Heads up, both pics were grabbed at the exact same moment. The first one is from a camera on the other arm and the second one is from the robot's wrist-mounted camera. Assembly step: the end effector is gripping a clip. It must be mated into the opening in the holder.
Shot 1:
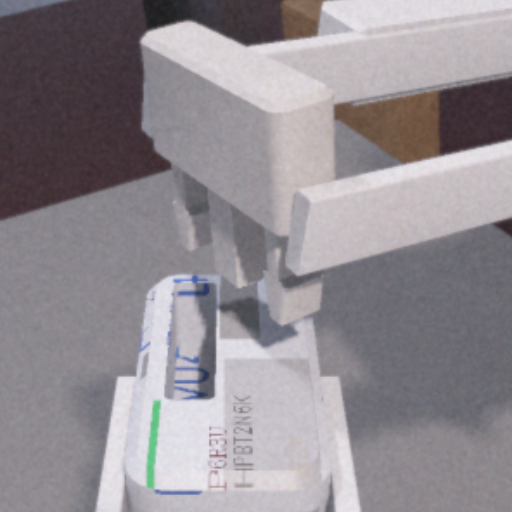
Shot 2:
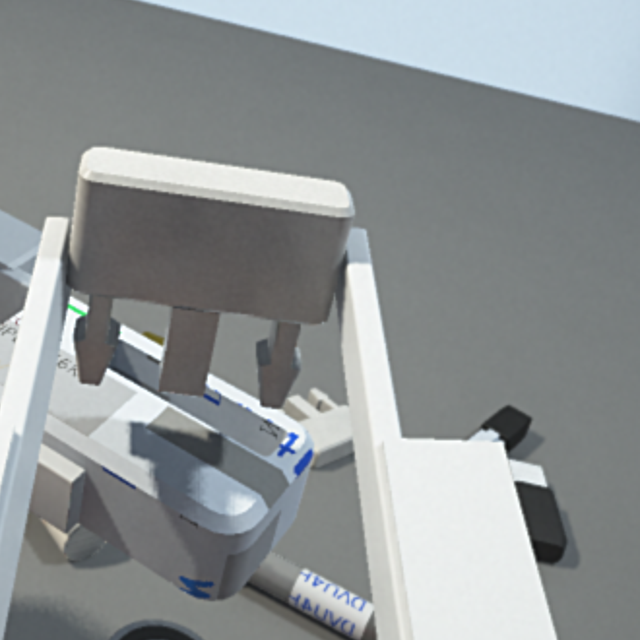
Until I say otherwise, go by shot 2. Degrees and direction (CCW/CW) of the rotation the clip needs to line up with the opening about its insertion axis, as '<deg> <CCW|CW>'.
31 CW
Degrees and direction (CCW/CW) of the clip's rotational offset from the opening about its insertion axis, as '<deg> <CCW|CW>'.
31 CCW
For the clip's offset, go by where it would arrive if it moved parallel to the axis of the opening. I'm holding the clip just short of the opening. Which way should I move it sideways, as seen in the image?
Right.
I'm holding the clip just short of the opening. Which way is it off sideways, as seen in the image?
Left.
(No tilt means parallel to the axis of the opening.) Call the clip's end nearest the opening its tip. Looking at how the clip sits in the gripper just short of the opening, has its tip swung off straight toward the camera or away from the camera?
Its tip has swung 5° toward the camera.
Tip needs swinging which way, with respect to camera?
Away from the camera.
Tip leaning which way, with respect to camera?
Toward the camera.
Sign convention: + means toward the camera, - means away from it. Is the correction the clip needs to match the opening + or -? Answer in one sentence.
The correction is -.
